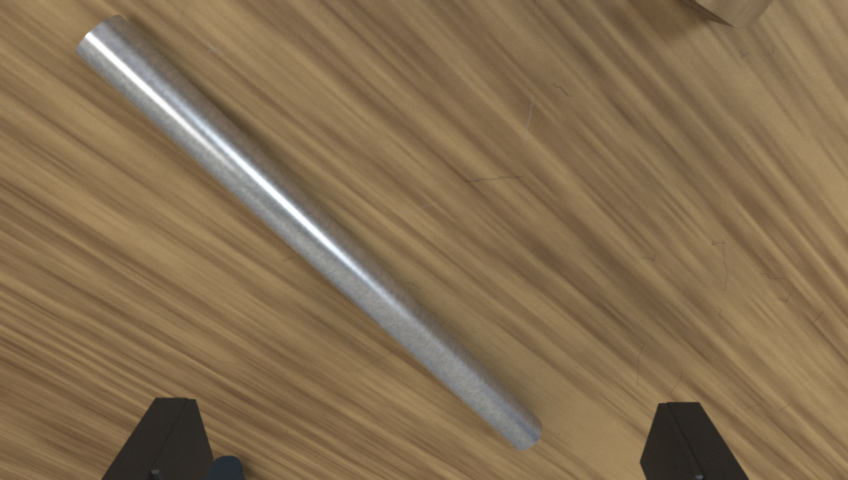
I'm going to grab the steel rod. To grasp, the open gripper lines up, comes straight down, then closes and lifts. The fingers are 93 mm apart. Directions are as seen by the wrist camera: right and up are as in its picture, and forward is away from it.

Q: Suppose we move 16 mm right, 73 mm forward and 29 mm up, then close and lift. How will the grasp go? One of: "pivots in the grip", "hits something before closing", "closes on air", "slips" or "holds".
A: hits something before closing

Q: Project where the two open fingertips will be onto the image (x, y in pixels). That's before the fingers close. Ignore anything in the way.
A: (337, 271) and (603, 273)

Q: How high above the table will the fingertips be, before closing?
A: 7 mm
